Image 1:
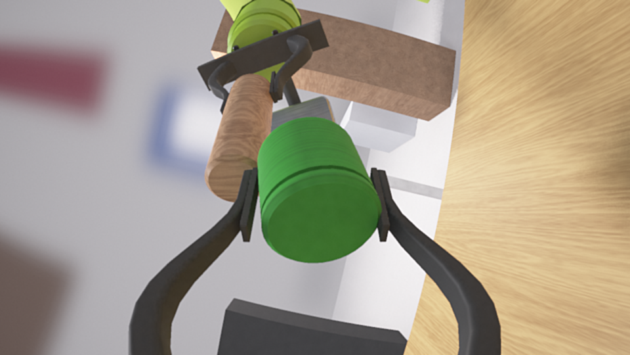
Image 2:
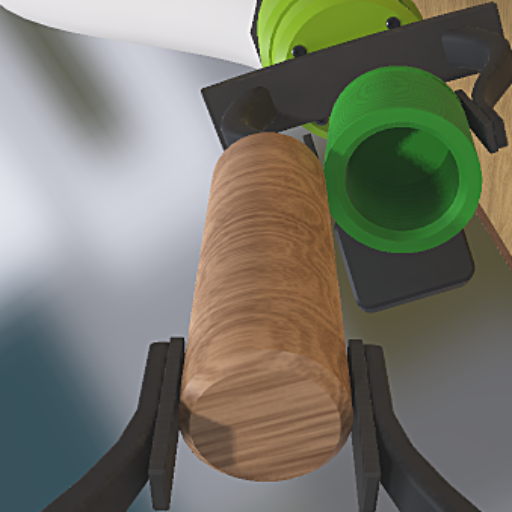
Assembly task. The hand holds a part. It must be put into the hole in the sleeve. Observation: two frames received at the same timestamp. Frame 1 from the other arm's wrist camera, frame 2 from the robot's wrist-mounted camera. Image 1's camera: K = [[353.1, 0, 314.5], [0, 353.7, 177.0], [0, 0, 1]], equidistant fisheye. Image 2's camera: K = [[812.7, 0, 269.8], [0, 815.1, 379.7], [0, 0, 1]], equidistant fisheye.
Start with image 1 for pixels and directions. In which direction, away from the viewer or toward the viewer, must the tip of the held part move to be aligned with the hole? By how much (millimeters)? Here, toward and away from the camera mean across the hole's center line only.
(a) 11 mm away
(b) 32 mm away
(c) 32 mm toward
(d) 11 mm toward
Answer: d
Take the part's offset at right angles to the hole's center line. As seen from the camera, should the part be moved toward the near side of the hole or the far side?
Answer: near
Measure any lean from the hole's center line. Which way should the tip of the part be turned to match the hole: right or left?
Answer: Right
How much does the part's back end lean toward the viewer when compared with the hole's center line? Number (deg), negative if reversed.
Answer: 2
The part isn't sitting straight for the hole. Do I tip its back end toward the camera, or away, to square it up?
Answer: Away
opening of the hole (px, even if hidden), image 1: [307, 161]
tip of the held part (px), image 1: [234, 182]
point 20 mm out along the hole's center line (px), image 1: [300, 135]
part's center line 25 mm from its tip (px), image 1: [241, 148]
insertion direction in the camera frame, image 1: [0.16, 0.60, -0.78]
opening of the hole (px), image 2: [402, 183]
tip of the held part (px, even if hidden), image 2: [268, 181]
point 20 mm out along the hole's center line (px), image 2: [405, 221]
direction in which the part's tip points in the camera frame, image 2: [0.00, -0.63, 0.78]
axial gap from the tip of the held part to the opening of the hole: 5 mm
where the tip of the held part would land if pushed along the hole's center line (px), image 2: [270, 173]
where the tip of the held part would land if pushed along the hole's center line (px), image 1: [234, 189]
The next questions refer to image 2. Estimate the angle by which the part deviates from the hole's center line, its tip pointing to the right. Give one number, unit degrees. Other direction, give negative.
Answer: -6
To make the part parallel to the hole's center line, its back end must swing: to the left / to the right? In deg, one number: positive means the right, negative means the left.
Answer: -6
